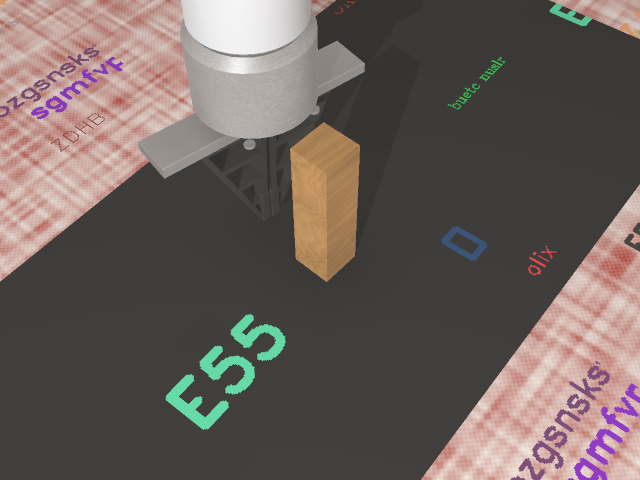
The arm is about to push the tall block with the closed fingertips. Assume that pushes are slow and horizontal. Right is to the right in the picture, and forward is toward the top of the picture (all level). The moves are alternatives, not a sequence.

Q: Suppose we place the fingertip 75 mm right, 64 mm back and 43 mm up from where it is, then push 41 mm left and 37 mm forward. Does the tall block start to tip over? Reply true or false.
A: true

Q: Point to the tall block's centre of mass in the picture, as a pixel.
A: [325, 206]

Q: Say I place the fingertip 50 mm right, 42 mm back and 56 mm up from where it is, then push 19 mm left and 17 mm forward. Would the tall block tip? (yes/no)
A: yes

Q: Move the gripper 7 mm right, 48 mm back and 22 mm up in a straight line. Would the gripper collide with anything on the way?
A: Yes

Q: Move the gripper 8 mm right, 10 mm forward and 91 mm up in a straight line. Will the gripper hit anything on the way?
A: No

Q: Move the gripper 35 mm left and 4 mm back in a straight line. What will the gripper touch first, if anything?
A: Nothing
